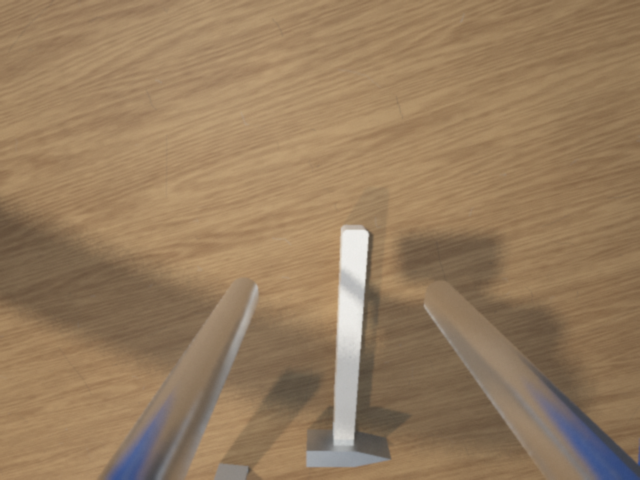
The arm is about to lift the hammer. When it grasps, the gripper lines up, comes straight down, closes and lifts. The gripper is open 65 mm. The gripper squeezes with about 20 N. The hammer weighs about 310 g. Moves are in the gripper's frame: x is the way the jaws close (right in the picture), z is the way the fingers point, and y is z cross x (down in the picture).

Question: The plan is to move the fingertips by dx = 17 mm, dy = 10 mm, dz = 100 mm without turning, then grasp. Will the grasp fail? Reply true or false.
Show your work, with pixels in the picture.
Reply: Open fingertips: (309, 242) and (394, 244)
Their height above the table: 23 mm
Way in: clear.
Between the pads: nothing. They close 6 mm short of it.
Answer: true

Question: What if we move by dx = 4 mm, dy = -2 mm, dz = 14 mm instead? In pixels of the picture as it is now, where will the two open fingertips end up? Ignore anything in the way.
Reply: (274, 276) and (422, 278)

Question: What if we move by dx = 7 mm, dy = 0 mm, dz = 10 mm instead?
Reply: (278, 283) and (430, 285)

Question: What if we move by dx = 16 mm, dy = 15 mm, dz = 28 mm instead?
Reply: (302, 295) and (430, 297)

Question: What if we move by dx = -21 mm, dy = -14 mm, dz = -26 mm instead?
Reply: (162, 294) and (393, 297)
